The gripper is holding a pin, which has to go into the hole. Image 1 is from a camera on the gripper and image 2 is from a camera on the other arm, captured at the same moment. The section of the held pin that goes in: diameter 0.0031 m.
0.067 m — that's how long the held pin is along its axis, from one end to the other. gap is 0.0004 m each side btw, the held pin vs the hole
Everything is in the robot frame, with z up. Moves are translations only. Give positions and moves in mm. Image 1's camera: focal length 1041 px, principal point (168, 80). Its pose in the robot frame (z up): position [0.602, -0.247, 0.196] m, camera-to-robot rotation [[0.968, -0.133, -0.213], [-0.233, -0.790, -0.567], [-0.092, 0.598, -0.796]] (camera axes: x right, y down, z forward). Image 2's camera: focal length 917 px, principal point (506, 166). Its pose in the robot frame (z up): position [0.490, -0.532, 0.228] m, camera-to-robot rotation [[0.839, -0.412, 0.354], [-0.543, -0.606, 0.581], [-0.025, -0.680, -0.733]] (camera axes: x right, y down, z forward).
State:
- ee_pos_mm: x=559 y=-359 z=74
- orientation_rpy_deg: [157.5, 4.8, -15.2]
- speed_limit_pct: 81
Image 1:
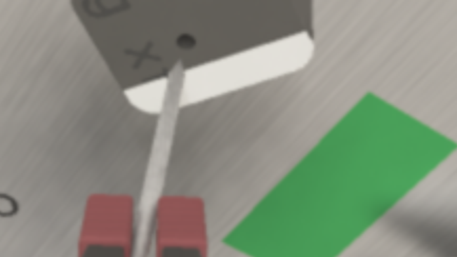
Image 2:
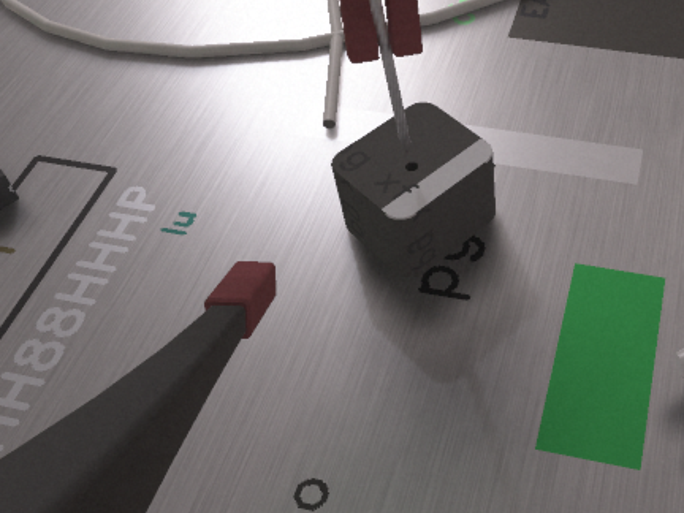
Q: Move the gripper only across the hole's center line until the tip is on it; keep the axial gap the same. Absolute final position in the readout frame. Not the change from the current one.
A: x=560 y=-359 z=74
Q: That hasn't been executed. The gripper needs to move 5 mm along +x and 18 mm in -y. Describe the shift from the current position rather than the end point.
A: x=5 y=-18 z=0
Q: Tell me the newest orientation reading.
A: [157.5, 4.8, -15.2]
